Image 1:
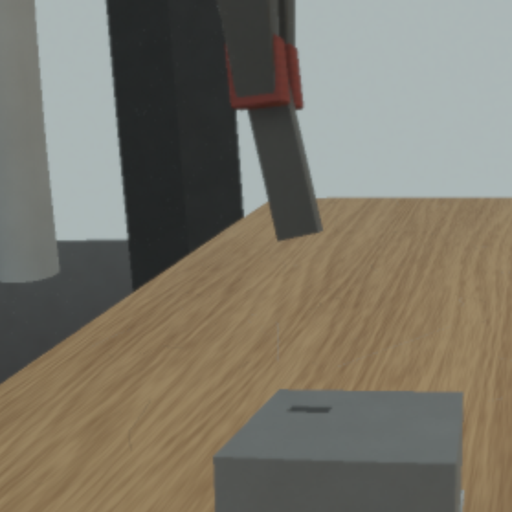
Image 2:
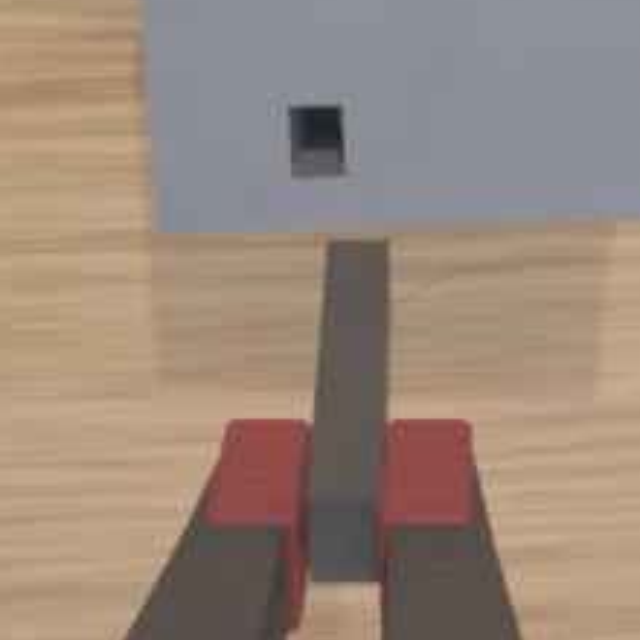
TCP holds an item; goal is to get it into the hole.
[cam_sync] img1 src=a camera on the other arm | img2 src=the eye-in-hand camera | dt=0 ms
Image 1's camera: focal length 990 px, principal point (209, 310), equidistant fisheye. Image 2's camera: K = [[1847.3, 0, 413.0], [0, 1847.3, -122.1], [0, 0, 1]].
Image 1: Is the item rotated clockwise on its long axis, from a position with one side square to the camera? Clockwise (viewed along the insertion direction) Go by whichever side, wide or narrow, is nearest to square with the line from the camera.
Yes
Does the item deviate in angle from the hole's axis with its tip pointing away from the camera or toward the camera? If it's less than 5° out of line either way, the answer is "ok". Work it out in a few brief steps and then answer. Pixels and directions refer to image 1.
If it were straight, the item would be seen about 87° from end-on
It's seen about 88° from end-on
Its back end leans 88 - 87 = 1° away from the camera, so its tip points toward the camera
=> ok
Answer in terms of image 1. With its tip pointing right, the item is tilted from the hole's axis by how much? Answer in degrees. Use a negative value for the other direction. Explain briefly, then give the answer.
Tip at (300, 236)
30 mm back along its center line: (272, 112)
If it were straight, that would be at (296, 108)
The difference has a component of 24.3 px left
At about 4.25 px/mm, that's 24.3 / 4.25 = 5.7 mm
Its back end leans asin(5.7 / 30) = 11° that way, so its tip points right
=> 11
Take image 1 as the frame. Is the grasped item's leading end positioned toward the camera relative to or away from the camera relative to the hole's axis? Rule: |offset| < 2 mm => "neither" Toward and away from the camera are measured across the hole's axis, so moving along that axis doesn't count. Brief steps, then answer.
Image 1: tip at (300, 236), hole at (309, 408)
Image 2: tip at (359, 277), hole at (316, 143)
Let g be the gap along the axis, d the offset away from image 1's camera, and s the offset to the right in image 1
s ≈ -1.2 mm
In image 1 it looks 40.5 mm out along the axis: 0.97 g + 0.23 d = 40.5
In image 2 it looks 7.9 mm across the axis (right is positive): -0.91 d - 0.42 s = 7.9
Solving: g = 43.7 mm, d = -8.1 mm
=> Toward
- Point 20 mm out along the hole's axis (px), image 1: (307, 329)
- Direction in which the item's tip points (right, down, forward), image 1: [0.22, 0.97, 0.08]
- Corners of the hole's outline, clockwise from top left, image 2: (288, 108), (341, 106), (345, 178), (292, 179)
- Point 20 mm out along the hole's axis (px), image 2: (304, 200)
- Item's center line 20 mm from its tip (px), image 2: (353, 394)
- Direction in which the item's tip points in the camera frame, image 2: [0.01, -0.40, 0.92]
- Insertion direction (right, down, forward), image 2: [0.03, -0.22, 0.98]
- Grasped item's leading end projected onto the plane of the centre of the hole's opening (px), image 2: (377, 139)
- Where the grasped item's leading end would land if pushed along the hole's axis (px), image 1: (304, 416)
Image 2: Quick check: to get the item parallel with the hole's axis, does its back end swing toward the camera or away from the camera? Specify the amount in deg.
11° toward
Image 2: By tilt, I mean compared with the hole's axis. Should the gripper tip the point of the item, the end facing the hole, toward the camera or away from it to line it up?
Away from it
